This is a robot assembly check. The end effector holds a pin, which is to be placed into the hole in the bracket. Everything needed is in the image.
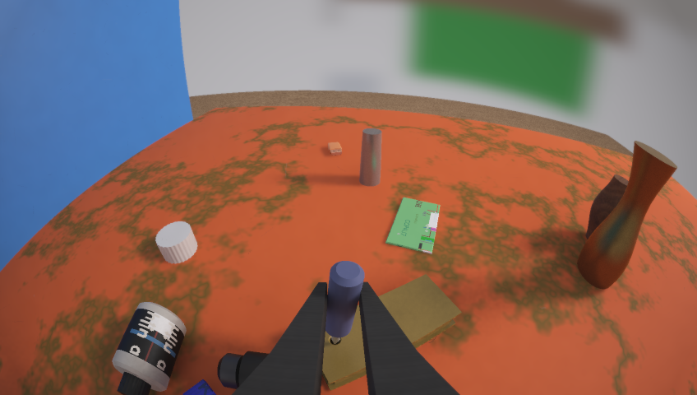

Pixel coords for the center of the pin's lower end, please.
(334, 343)

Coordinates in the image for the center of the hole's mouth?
(334, 339)

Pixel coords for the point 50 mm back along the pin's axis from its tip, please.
(344, 287)

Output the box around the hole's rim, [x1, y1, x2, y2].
[329, 335, 340, 344]

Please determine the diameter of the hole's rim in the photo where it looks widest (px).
11 px

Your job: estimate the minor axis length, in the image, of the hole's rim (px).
9 px

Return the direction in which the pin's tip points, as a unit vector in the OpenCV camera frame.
[-0.11, 0.83, 0.55]

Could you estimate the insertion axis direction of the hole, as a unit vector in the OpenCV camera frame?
[-0.01, 0.84, 0.55]

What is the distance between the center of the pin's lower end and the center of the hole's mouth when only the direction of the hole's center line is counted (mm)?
0.2 mm

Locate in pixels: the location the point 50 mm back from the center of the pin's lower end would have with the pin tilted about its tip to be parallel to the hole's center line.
(330, 285)

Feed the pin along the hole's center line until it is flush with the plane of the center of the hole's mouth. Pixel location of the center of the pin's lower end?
(334, 343)

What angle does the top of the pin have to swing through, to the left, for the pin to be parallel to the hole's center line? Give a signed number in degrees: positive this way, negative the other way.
6

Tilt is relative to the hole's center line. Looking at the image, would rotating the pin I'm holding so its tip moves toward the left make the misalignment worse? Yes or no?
Yes

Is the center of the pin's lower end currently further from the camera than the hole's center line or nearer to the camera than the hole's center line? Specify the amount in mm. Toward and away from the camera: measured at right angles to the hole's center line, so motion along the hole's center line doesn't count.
Nearer, 2.6 mm

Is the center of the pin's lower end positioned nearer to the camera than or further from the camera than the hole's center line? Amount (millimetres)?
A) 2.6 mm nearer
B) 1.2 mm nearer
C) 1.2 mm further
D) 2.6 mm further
A
